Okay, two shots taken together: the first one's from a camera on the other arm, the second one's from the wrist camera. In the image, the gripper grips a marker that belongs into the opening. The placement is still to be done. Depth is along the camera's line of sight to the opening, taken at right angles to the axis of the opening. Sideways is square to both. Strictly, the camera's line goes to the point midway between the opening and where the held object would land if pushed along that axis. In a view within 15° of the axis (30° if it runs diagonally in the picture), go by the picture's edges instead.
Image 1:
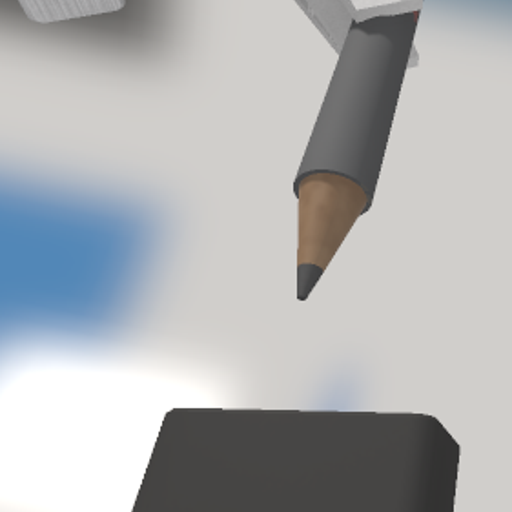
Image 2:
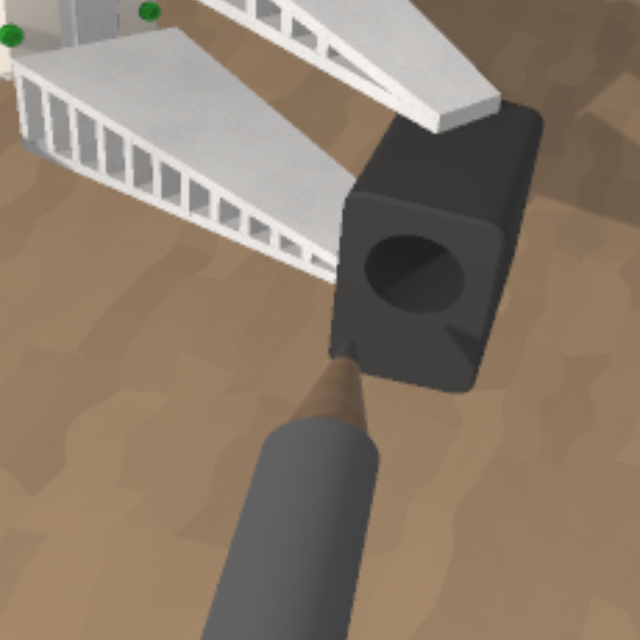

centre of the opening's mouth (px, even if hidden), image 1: (288, 427)
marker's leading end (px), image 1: (301, 298)
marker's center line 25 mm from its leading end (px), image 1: (336, 182)
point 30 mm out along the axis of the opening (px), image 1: (332, 251)
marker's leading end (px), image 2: (350, 342)
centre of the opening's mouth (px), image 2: (415, 275)
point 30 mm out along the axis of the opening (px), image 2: (356, 407)
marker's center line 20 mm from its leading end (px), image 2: (324, 445)
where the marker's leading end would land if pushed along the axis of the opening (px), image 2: (388, 263)
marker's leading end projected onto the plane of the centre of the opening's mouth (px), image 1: (269, 421)
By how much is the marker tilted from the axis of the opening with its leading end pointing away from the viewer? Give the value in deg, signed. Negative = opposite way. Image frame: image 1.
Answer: -8
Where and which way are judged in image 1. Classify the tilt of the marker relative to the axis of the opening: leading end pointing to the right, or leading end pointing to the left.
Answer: left
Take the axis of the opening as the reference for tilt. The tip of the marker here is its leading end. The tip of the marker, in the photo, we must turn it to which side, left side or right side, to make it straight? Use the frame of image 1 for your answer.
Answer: right
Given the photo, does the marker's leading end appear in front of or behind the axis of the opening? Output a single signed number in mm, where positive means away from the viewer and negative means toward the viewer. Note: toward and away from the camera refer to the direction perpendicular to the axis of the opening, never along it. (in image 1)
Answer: -3
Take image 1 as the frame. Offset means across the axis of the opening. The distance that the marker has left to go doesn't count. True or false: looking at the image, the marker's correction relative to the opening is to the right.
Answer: True
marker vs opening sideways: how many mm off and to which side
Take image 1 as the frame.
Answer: 3 mm, left
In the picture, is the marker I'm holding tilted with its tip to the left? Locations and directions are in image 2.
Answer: Yes
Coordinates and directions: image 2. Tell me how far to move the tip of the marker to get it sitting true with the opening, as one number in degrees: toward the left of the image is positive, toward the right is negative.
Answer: -8°
